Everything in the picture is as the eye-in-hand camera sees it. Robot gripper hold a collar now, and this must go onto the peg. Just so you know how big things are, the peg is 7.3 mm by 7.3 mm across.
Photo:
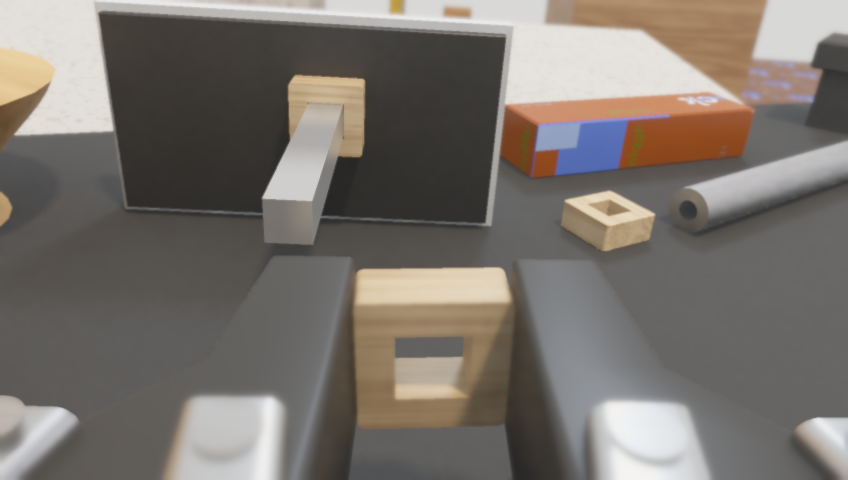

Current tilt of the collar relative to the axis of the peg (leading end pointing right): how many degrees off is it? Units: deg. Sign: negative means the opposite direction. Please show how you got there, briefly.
Leading end at (429, 329)
10 mm back along its center line: (435, 388)
If it were straight, that would be at (431, 388)
The difference has a component of 3.5 px right
At about 10.17 px/mm, that's 3.5 / 10.17 = 0.3 mm
Its rear end leans asin(0.3 / 10) = 2° that way, so its leading end points left
Answer: -2

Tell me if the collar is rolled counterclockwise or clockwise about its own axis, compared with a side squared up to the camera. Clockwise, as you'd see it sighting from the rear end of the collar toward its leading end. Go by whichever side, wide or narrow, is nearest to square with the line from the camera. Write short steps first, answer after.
Across its leading end, its midline runs from (358, 330) to (499, 328)
Square to the camera, that would run from (358, 336) to (499, 322)
So it's rolled about 6° clockwise
Answer: Clockwise

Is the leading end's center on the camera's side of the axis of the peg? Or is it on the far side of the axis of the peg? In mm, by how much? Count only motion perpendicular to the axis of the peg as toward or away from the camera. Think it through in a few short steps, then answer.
Leading end at (429, 329), peg at (287, 222)
Gap along the axis ≈ 30.0 mm
Pushed straight on, it lands at (425, 214)
Its miss has a component of 31.2 px towards the camera
Scale that way ≈ 6.03 px/mm
Offset = 31.2 / 6.03 = 5.2 mm
Answer: Camera's side, 5.2 mm

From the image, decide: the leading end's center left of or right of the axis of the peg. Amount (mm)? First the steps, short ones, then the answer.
Leading end at (429, 329), peg at (287, 222)
Gap along the axis ≈ 30.0 mm
Pushed straight on, it lands at (425, 214)
Its miss has a component of 133.9 px right
Scale that way ≈ 6.73 px/mm
Offset = 133.9 / 6.73 = 19.9 mm
Answer: Right, 19.9 mm

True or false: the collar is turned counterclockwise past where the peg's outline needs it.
True

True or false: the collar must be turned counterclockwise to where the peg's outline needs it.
False

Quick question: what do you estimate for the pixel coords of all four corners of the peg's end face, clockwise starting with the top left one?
(262, 198), (312, 200), (312, 244), (264, 242)

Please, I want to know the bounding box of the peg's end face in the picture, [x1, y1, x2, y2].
[262, 198, 312, 244]

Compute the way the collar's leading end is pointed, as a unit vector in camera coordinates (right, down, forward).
[-0.05, -0.46, 0.89]

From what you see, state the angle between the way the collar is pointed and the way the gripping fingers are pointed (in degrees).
3°
